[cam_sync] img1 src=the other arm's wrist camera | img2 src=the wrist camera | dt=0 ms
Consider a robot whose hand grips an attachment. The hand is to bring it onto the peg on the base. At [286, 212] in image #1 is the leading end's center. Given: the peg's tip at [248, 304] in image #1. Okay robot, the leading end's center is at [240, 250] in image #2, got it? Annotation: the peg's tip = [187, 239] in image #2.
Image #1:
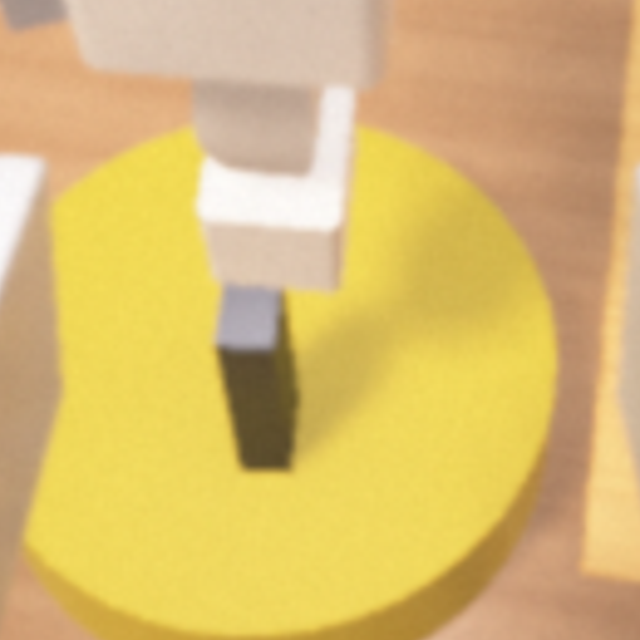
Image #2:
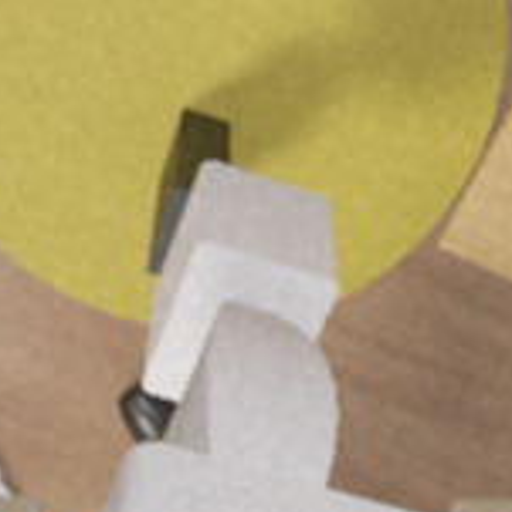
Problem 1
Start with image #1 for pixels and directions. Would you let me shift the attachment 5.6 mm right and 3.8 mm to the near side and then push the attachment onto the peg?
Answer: No. That move goes the wrong way. Tilt the attachment's tail end 9° to the far side, pivoting on its leading end. Shift the attachment 5.6 mm left and 3.8 mm to the near side. Then guide it straight on.
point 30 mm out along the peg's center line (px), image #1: [222, 148]
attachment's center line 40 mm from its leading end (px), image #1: [263, 18]
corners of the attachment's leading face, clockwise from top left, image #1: [233, 135], [357, 145], [340, 294], [211, 283]
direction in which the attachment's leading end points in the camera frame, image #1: [0.02, 0.49, 0.87]
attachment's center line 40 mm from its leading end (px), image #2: [235, 499]
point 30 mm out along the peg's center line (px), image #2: [178, 356]
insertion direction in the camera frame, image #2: [-0.01, -0.50, 0.86]
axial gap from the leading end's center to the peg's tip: 11.6 mm
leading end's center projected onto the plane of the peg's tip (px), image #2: [239, 212]
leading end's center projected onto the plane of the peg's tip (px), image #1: [293, 269]
